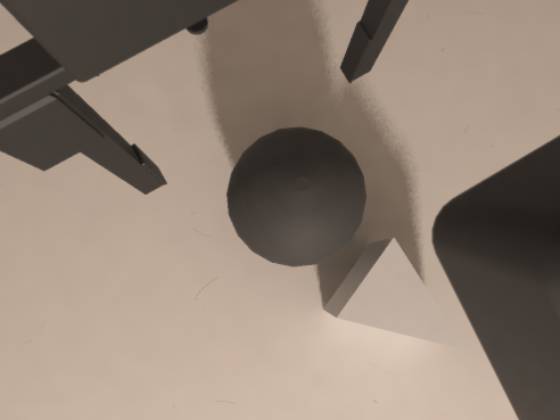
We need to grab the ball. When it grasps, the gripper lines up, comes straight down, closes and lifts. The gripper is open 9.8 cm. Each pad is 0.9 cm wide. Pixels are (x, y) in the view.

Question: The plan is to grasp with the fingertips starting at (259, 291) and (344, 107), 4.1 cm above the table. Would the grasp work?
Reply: Yes.
